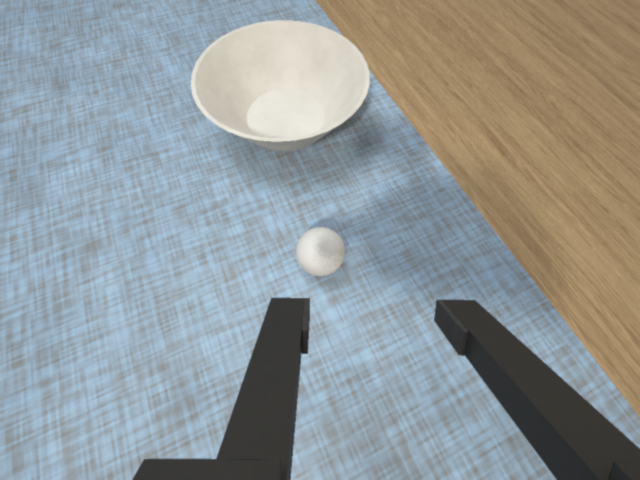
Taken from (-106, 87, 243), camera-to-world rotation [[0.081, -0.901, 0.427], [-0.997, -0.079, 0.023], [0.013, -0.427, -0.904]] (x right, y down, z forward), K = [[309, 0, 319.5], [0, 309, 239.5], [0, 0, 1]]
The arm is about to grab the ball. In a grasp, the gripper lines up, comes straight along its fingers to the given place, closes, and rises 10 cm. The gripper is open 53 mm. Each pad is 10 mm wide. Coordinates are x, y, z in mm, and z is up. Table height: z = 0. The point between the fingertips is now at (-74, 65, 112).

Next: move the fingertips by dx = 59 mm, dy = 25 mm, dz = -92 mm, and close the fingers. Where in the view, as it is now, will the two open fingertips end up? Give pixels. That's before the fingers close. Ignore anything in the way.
(286, 257) and (354, 257)

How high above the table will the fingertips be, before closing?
20 mm

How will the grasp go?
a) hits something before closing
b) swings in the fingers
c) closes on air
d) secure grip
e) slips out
d

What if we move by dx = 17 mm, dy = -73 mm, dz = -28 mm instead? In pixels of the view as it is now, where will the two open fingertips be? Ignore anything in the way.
(453, 299) and (553, 300)

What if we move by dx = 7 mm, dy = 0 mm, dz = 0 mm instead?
(310, 292) and (432, 293)

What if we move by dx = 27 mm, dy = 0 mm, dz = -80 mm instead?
(315, 296) and (391, 297)

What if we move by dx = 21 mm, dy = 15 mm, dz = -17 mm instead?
(284, 271) and (389, 273)

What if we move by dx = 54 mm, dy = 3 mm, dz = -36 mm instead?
(313, 232) and (401, 233)

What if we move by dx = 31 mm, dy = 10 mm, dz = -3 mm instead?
(295, 242) and (406, 243)

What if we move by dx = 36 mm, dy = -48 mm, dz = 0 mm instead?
(419, 240) and (531, 242)
